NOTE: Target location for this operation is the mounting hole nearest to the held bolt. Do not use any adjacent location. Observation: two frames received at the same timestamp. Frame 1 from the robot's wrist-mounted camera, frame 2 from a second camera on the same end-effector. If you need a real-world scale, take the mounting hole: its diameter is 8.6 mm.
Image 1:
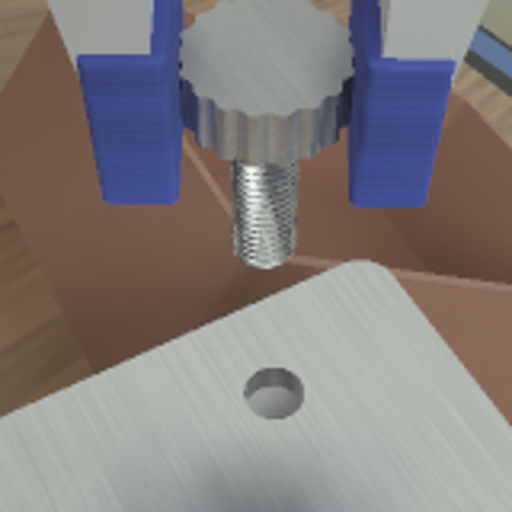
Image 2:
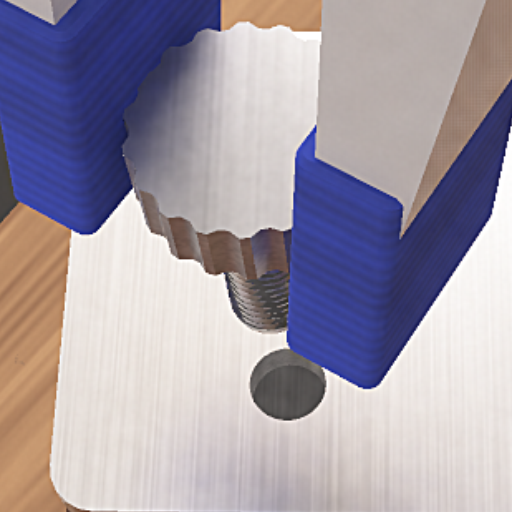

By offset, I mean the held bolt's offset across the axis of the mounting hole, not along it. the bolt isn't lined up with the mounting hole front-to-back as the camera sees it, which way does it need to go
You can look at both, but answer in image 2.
back, away from the camera
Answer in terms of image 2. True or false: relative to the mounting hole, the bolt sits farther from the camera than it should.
False
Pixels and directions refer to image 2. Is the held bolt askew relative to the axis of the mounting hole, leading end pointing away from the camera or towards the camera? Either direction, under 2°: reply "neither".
neither
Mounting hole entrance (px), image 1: (274, 393)
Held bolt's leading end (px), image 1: (263, 244)
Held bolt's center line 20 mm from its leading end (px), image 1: (265, 133)
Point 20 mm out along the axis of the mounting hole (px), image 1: (276, 309)
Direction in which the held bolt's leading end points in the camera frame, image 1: [-0.01, 0.67, 0.74]
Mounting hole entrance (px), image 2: (287, 384)
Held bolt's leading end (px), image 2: (271, 297)
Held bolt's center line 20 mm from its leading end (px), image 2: (255, 200)
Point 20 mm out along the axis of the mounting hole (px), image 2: (276, 312)
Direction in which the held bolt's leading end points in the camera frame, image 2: [0.07, 0.43, 0.90]
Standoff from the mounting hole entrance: 30.4 mm
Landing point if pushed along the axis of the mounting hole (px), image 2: (289, 409)
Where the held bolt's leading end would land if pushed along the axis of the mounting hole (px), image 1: (262, 378)
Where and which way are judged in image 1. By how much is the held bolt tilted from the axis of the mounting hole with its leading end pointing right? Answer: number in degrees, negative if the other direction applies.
0
